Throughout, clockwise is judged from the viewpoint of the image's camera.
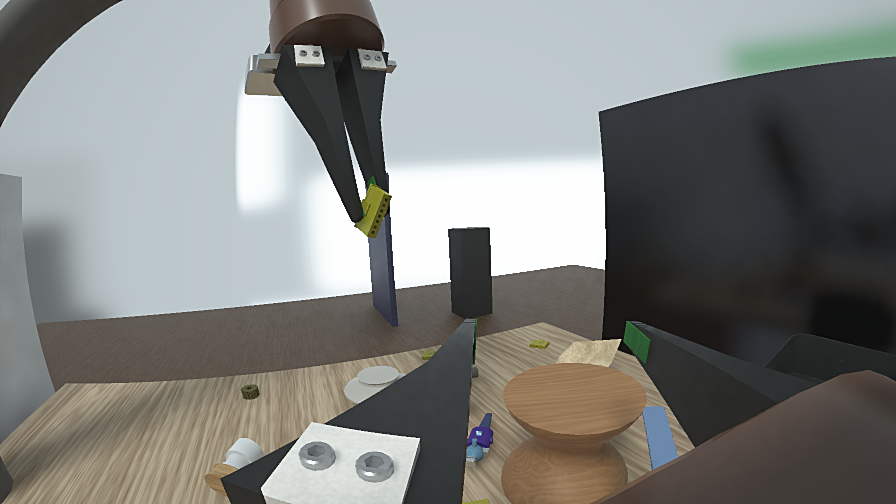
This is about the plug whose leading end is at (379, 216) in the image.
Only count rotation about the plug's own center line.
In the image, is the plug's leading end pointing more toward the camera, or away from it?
toward

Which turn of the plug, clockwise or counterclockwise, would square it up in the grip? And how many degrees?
counterclockwise, 22 deg

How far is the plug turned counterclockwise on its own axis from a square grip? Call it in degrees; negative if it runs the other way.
-22
